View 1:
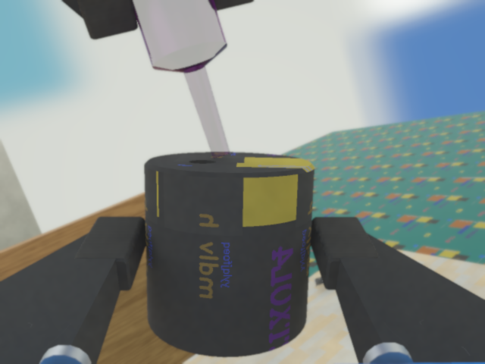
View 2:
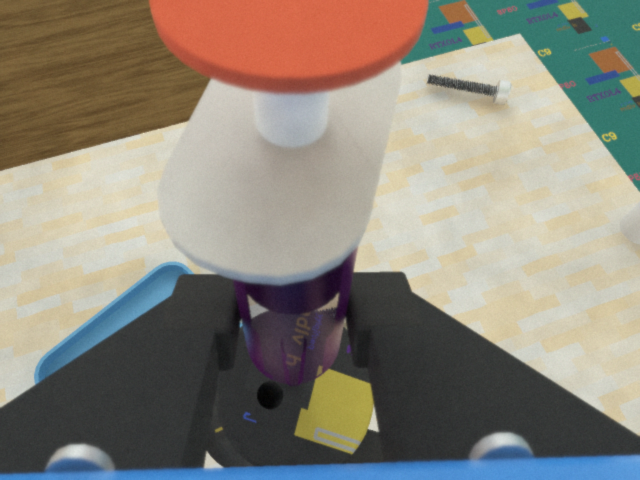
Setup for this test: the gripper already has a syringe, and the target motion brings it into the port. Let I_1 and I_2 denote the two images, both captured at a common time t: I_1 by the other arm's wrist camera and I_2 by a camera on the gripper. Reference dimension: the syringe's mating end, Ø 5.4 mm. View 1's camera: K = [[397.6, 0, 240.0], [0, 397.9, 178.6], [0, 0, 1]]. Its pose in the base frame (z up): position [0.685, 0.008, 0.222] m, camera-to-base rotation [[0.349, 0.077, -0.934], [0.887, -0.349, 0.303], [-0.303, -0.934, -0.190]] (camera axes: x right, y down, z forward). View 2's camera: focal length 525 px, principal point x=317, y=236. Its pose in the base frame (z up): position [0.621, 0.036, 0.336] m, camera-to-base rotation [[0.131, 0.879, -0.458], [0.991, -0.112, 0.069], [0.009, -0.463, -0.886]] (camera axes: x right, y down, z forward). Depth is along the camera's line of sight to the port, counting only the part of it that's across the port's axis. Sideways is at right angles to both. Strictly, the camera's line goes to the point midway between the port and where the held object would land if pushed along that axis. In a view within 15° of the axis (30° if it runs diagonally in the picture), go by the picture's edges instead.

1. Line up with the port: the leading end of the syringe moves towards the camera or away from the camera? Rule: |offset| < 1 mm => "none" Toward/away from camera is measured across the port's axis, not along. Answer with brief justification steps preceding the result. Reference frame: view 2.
View 2: tip at x=293, y=377, port at x=270, y=395
View 1: tip at x=221, y=155, port at x=202, y=161
Let g be the gap along the axis, d the offset away from view 2's camera, and s the offset downward in view 2
s ≈ -0.9 mm
In view 2 it looks 6.7 mm out along the axis: 0.28 g + 0.96 d + 0.01 s = 6.7
In view 1 it looks 1.5 mm out along the axis: 0.99 g + 0.08 d - 0.1 s = 1.5
Solving: g = 0.9 mm, d = 6.7 mm
Answer: Towards

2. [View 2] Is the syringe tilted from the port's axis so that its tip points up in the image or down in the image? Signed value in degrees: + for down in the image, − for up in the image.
+16

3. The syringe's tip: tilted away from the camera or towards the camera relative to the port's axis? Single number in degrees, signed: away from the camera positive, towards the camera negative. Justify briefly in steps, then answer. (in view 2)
Tip at x=293, y=377
50 mm back along its center line: x=292, y=276
If it were straight, that would be at x=386, y=326
The difference has a component of 51.1 px towards the camera
At about 5.69 px/mm, that's 51.1 / 5.69 = 9.0 mm
Its tail end leans asin(9.0 / 50) = 10° that way, so its tip points away from the camera
Answer: +10

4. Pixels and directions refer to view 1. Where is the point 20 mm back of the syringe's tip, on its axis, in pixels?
x=196, y=75

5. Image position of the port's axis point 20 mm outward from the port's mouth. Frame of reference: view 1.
x=202, y=71

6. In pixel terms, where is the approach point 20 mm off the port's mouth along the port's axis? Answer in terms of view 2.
x=295, y=382

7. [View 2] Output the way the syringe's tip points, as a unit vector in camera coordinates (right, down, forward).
[-0.03, 0.55, 0.84]

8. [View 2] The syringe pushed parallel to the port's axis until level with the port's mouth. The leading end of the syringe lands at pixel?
x=292, y=378

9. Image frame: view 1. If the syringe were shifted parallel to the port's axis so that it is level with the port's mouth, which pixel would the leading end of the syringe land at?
x=221, y=159

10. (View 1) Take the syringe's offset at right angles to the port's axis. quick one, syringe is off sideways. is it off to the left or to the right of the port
to the right

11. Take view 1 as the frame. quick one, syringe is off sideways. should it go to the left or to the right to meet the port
to the left

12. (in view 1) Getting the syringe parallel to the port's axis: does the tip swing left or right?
Left

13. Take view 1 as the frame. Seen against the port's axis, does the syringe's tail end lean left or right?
Left
